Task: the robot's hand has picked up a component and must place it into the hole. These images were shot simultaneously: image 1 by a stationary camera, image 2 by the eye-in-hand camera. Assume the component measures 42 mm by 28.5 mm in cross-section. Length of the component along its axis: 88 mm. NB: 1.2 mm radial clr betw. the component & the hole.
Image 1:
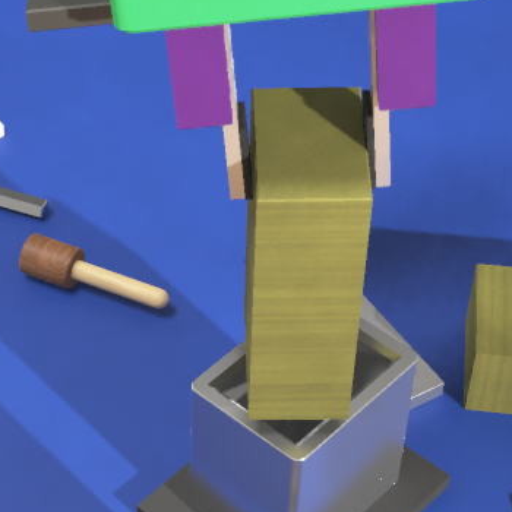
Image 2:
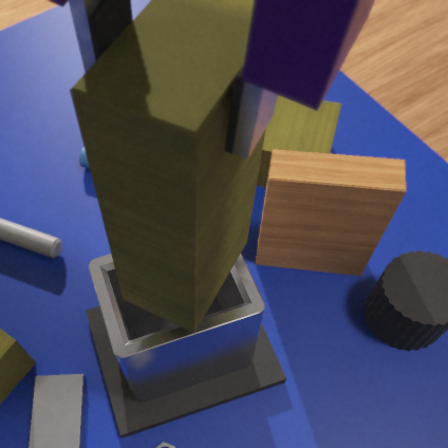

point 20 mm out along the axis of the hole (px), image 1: (309, 324)
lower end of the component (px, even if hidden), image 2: (186, 270)
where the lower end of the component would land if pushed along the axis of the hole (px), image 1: (293, 380)
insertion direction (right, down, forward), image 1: [0.02, 0.67, 0.74]
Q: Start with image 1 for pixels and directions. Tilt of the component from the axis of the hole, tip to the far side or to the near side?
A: far side
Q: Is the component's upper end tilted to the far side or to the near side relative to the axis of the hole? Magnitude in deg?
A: 2 degrees to the near side
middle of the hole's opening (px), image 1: (305, 370)
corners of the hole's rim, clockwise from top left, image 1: (216, 384), (313, 305), (393, 356), (296, 439)
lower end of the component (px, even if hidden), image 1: (294, 364)
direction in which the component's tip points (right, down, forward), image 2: [0.05, 0.47, 0.88]
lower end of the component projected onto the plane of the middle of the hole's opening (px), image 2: (187, 280)
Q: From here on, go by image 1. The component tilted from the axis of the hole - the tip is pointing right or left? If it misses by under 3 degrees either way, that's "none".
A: none
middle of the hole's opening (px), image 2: (173, 284)
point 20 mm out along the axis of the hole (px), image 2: (169, 255)
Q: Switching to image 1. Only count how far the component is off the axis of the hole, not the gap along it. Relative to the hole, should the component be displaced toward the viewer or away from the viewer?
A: Away from the viewer
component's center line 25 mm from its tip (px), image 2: (185, 229)
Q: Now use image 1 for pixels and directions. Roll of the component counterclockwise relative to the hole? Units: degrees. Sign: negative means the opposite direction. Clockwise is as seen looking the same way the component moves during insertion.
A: 43
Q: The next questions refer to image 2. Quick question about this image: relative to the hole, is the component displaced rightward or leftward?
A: It's displaced rightward.
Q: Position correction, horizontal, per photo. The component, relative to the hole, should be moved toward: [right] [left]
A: Left
